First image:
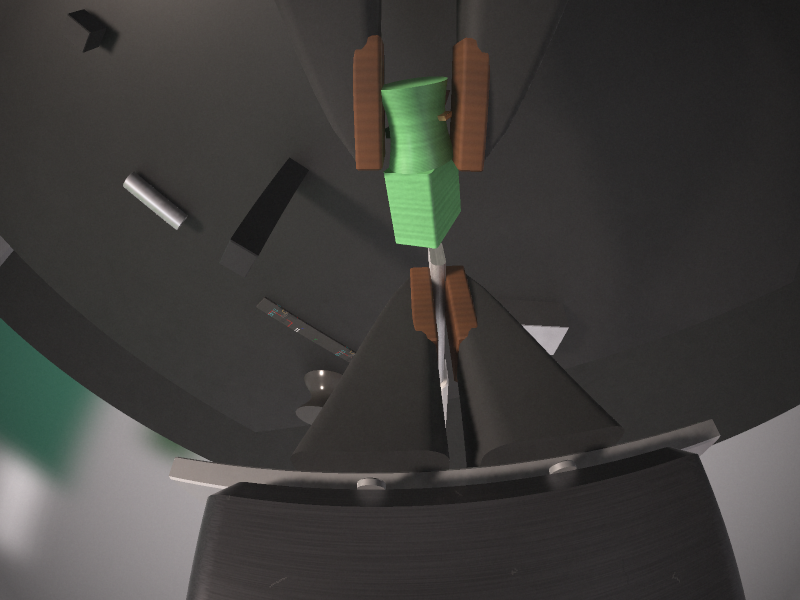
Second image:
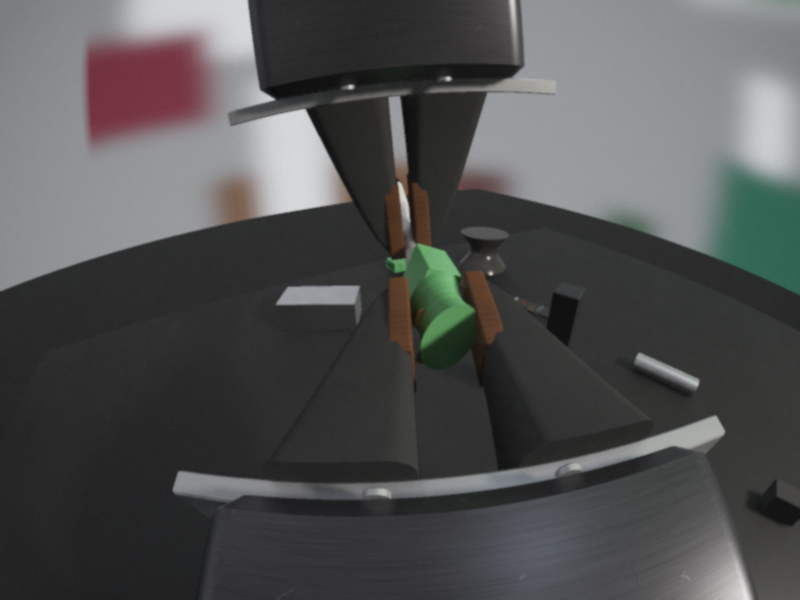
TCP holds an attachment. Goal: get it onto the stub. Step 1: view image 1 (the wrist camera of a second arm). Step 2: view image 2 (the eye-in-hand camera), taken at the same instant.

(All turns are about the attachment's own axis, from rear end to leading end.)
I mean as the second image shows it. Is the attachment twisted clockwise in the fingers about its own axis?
Yes
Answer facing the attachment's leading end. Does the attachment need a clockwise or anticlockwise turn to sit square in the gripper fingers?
Clockwise
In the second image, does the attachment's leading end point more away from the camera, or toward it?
Away
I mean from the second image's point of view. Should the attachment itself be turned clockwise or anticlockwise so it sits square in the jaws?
Anticlockwise
